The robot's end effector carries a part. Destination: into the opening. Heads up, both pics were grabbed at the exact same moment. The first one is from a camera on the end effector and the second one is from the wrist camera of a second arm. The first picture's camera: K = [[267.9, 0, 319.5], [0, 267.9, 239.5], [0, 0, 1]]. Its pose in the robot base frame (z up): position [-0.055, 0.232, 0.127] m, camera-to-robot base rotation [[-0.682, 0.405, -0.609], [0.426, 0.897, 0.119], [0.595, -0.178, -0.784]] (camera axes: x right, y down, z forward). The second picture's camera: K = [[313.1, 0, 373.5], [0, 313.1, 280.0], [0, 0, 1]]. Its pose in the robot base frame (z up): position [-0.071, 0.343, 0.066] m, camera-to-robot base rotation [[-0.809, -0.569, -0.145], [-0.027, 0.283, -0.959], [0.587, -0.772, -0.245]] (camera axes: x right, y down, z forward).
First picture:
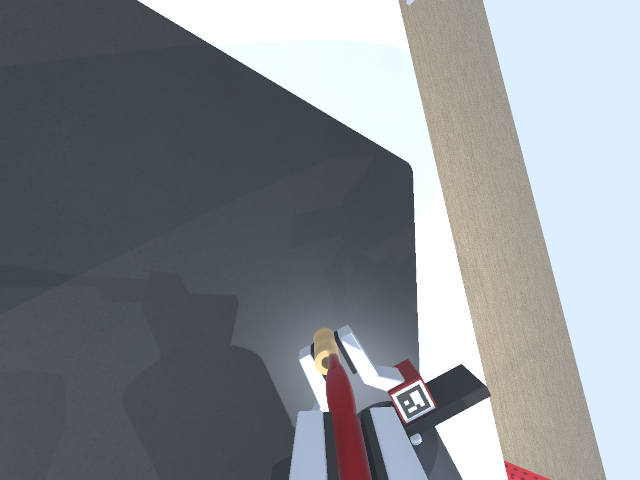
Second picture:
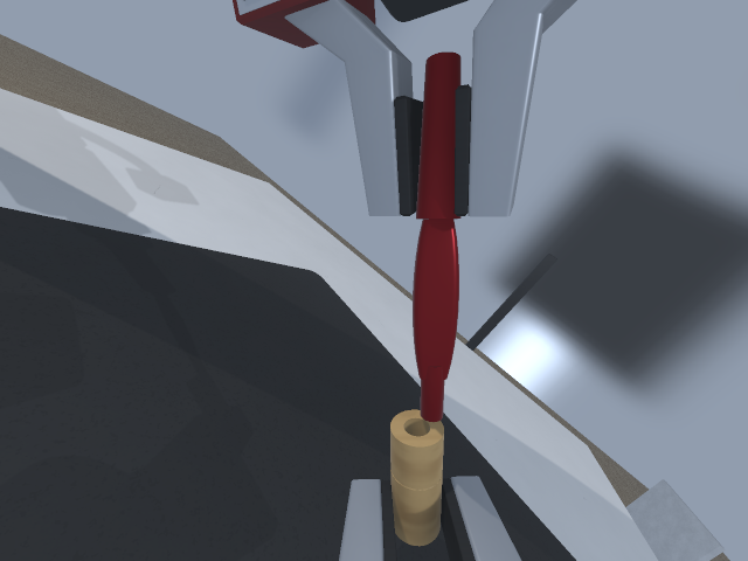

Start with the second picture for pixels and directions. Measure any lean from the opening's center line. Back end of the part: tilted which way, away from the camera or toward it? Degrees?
Away from the camera, 3°
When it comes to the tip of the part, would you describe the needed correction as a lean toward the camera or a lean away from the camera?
Away
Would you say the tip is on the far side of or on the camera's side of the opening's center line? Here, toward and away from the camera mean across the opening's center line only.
Far side
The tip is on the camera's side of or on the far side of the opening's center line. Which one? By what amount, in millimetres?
Far side, 1.7 mm
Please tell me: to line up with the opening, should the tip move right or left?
Left
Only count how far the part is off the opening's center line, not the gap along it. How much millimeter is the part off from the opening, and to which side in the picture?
2.8 mm to the right
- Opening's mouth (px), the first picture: x=327, y=362
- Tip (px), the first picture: x=333, y=358
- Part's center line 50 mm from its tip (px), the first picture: x=352, y=461
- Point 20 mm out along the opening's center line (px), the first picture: x=332, y=393
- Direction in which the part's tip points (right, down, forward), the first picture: [-0.03, -0.01, 1.00]
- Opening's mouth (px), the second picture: x=416, y=426
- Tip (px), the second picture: x=431, y=415
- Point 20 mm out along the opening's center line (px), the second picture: x=418, y=333
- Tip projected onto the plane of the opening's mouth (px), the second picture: x=431, y=422
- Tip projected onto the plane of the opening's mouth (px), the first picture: x=333, y=356
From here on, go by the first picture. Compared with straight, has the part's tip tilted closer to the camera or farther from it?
Farther from the camera.
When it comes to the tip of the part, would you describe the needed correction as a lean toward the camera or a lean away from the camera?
Toward
